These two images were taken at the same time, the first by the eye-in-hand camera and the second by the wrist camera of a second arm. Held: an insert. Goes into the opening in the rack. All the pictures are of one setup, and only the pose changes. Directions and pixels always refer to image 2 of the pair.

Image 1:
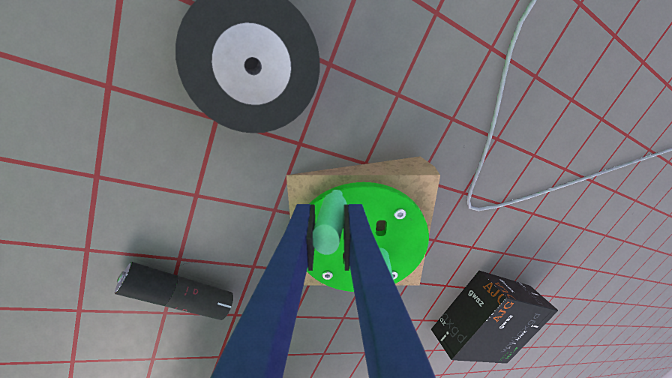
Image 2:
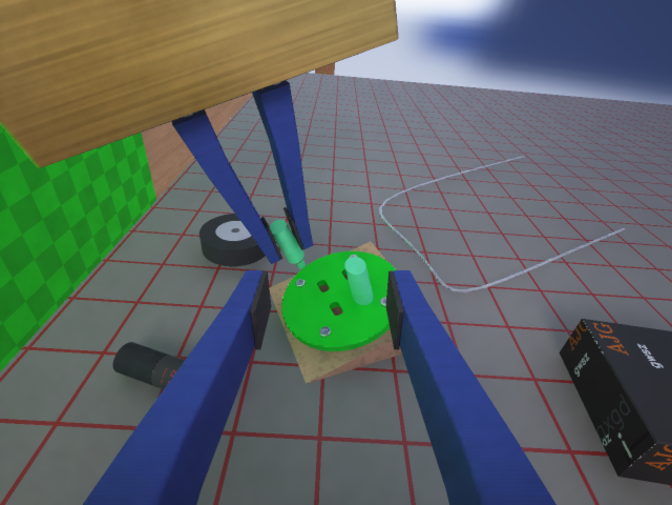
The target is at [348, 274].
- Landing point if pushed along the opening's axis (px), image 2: [302, 269]

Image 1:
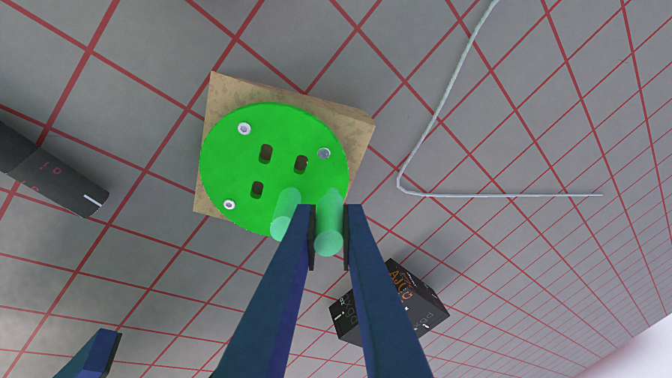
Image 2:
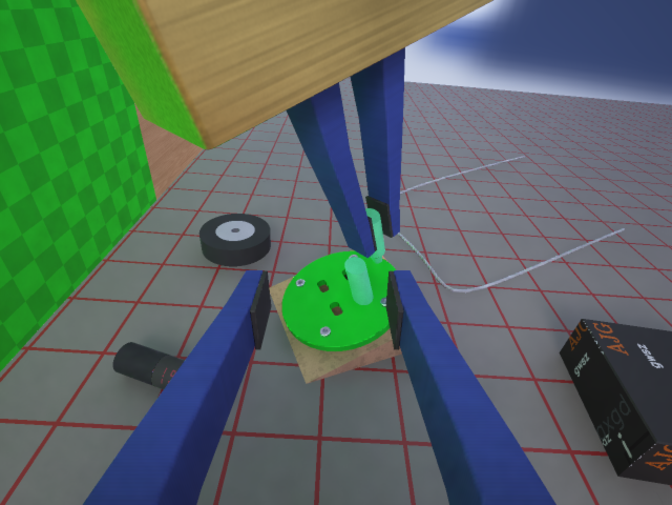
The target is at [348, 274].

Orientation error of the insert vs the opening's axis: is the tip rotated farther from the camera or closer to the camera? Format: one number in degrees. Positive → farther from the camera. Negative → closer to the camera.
3.1
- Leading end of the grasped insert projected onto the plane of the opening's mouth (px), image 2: [378, 268]

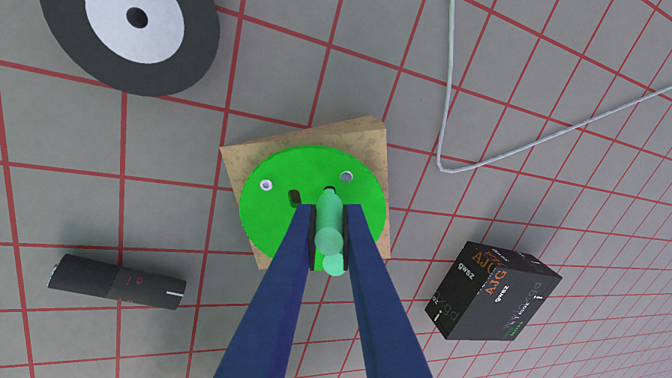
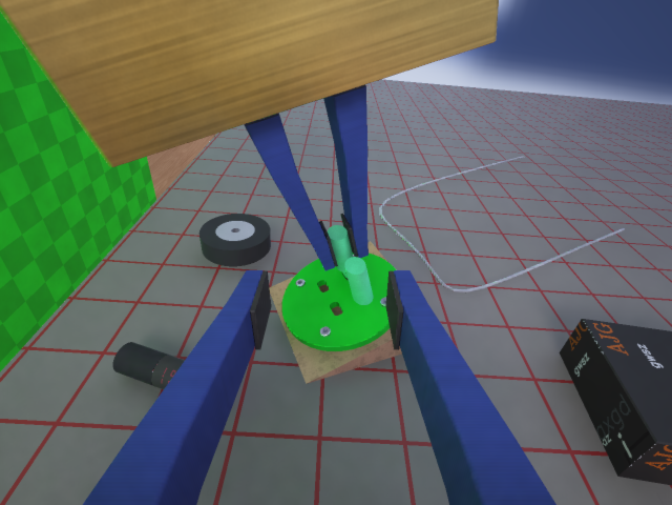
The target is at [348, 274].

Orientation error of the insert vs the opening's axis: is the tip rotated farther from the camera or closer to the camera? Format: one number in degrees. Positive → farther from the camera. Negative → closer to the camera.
0.4
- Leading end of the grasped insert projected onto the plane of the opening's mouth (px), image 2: [347, 274]

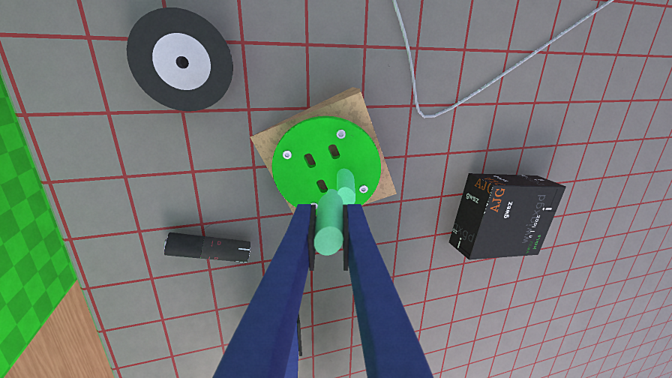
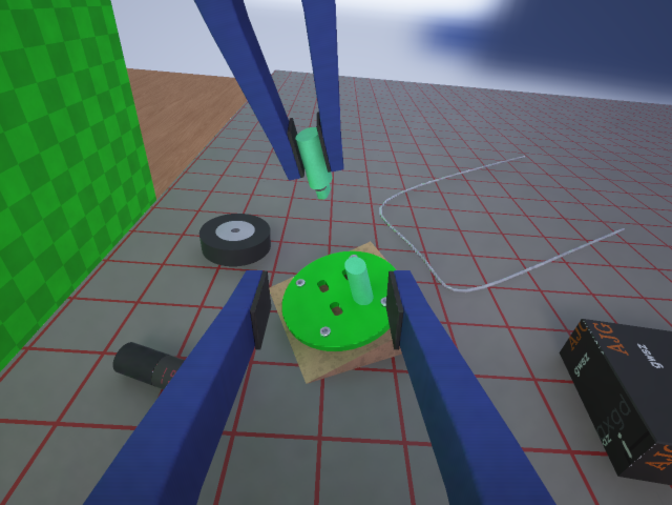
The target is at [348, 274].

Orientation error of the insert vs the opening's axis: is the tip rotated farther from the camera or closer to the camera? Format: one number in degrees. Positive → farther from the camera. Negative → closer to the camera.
-0.4
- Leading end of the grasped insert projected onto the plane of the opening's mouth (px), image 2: [346, 273]
